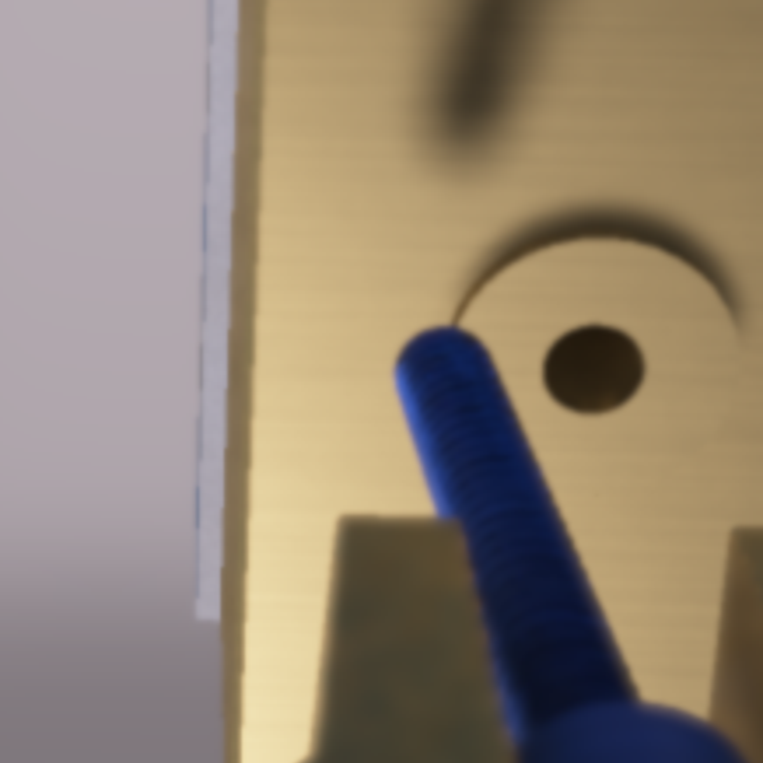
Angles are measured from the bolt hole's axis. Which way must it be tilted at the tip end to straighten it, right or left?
right
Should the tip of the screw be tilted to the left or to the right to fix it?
The tip should be tilted to the right.
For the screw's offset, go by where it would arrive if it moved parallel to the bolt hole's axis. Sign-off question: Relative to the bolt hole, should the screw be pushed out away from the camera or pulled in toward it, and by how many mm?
Out away from the camera, 8.0 mm
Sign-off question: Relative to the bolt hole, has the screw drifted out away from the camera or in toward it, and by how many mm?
In toward the camera, 8.0 mm
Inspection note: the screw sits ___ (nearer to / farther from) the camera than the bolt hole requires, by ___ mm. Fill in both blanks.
Nearer to, 8.0 mm
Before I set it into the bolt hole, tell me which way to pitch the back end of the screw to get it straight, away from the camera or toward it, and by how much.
Away from the camera by 2.4°
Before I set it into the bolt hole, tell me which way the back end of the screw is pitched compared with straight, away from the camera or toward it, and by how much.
Toward the camera by 2.4°
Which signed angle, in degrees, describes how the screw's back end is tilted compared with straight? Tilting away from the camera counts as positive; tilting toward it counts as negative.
-2.4°
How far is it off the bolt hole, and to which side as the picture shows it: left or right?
8.7 mm to the left
